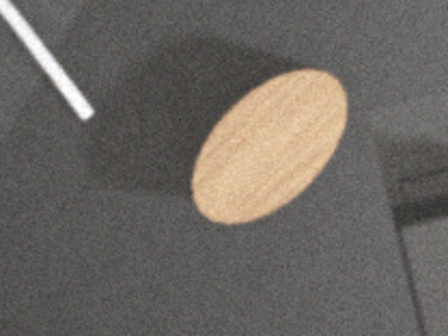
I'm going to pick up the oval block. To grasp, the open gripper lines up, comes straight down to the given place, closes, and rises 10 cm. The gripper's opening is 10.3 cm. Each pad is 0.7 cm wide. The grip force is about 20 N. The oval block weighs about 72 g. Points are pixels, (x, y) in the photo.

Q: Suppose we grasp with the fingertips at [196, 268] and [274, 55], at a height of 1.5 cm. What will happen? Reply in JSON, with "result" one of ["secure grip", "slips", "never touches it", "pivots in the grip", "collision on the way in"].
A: {"result": "slips"}
